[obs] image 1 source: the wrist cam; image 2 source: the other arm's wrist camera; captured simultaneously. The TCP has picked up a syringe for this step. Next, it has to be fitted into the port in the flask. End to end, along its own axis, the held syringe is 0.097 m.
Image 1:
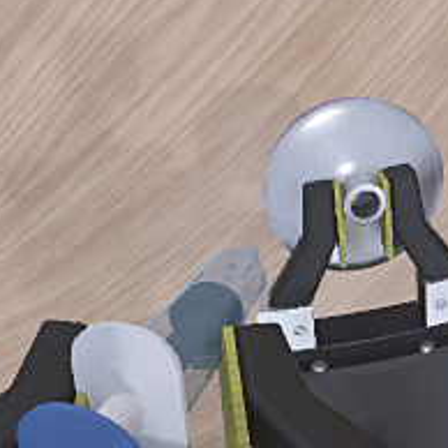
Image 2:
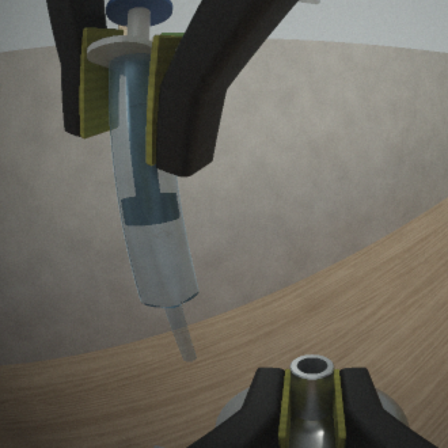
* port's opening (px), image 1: [365, 204]
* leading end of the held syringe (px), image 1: [252, 250]
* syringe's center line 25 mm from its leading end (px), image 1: [229, 283]
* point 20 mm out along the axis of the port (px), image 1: [375, 220]
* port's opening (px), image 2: [312, 365]
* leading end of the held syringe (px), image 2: [189, 358]
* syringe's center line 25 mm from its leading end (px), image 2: [165, 279]
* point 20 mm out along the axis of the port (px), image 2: [312, 308]
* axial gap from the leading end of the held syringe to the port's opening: 0.0045 m
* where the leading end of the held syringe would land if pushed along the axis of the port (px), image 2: [192, 370]
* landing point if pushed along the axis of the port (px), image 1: [254, 246]
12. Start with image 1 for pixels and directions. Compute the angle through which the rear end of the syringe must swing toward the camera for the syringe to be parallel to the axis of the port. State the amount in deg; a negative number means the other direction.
2
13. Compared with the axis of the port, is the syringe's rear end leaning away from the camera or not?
yes
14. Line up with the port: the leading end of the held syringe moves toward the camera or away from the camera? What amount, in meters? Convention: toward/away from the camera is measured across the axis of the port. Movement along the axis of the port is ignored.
0.0078 m toward
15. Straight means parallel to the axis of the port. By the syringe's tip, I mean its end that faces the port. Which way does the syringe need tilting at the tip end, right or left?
Left
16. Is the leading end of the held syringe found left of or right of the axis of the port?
left
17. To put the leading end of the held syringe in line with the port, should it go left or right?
right
